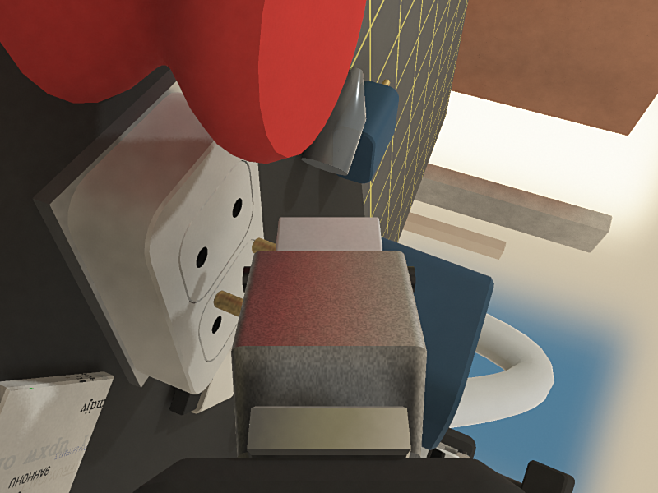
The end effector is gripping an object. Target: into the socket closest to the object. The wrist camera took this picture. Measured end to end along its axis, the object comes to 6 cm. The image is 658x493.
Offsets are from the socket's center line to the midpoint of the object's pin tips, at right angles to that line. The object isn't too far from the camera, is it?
No, it isn't.
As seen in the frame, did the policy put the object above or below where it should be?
Below
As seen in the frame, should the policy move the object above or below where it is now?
Above
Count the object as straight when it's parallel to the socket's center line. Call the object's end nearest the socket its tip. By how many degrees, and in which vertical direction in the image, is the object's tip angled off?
2° up
